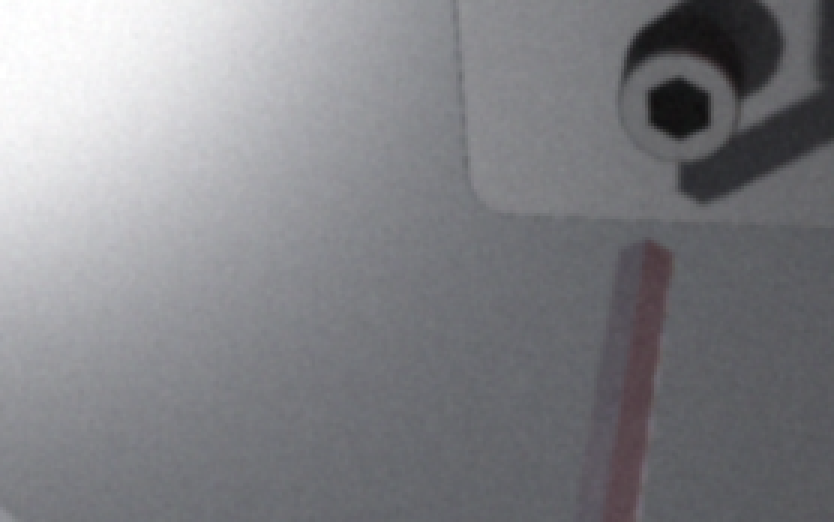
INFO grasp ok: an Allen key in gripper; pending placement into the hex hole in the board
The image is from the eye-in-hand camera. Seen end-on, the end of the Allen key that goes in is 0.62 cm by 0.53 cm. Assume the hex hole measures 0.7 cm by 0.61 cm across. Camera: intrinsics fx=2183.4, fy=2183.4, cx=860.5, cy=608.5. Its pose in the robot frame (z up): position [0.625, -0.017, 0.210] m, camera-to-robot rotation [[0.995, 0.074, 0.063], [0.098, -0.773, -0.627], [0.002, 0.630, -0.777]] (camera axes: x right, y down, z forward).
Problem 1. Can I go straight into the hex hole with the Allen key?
No. Tilt the Allen key's tail end 4° nearer to the camera, pivoting on its tip. Move the Allen key 1 mm to the right and 16 mm nearer to the camera. Then slide it straight in.
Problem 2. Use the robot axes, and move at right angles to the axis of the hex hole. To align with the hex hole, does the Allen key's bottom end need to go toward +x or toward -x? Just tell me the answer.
+x
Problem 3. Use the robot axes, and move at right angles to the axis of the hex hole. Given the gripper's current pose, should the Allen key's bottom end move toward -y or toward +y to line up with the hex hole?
+y
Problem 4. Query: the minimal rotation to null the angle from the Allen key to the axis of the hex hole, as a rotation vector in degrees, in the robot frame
[-4, 1, 0]
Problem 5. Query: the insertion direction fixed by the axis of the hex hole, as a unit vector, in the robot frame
[0.00, 0.00, -1.00]
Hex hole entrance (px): (678, 108)
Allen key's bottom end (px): (646, 261)
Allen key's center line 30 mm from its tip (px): (617, 450)
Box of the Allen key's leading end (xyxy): [619, 237, 673, 285]
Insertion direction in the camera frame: [0.00, -0.63, 0.78]
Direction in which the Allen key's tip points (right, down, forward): [0.02, -0.68, 0.73]
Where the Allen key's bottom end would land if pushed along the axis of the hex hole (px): (648, 250)
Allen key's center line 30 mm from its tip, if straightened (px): (621, 431)
